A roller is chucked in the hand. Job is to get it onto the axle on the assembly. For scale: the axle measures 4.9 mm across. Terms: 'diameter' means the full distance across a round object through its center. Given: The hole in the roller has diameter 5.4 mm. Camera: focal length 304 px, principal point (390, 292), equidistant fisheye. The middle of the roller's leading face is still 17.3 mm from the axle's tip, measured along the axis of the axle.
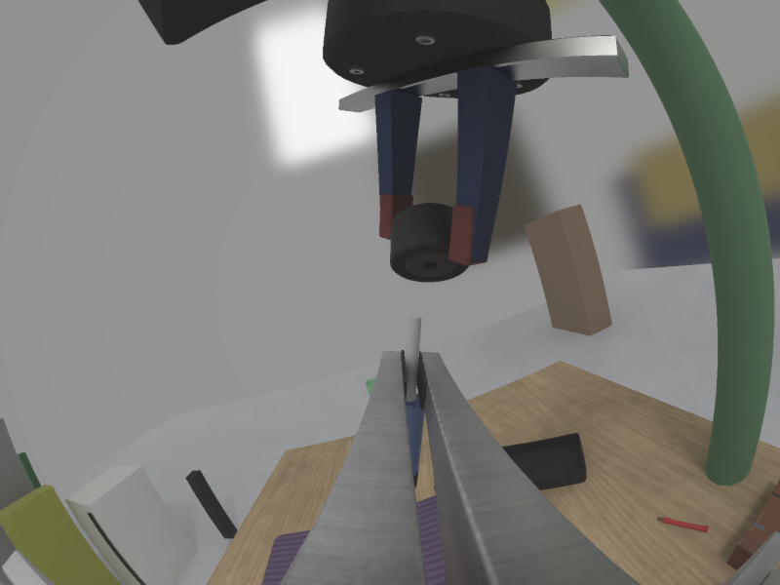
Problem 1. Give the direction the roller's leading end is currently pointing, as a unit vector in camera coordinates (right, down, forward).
[-0.02, 0.92, -0.40]
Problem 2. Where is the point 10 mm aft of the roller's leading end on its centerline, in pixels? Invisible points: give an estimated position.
(429, 241)
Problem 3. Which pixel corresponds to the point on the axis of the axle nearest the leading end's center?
(417, 265)
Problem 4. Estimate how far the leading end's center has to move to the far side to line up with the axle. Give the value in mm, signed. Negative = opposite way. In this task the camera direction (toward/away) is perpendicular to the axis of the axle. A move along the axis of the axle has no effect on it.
-2
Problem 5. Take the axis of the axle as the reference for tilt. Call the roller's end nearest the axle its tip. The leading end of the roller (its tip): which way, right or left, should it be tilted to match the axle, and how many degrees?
Left, 4°
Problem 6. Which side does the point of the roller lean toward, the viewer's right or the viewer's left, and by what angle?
The viewer's right, 4°
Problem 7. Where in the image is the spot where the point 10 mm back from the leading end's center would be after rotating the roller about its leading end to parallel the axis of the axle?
(432, 236)
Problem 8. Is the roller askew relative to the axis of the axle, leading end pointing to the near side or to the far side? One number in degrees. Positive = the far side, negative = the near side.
-31
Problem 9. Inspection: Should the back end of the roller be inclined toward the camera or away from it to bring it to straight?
The back end should be inclined 31° toward the camera.
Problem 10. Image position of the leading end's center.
(430, 266)
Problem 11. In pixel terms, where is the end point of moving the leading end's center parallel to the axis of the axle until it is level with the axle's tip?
(427, 316)
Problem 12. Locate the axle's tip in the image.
(414, 317)
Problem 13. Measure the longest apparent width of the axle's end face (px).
14
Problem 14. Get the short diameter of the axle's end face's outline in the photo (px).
3
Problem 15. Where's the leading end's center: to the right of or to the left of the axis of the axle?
Right
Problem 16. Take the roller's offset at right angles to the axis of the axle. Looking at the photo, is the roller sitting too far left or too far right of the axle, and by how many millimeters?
Too far right, 4 mm
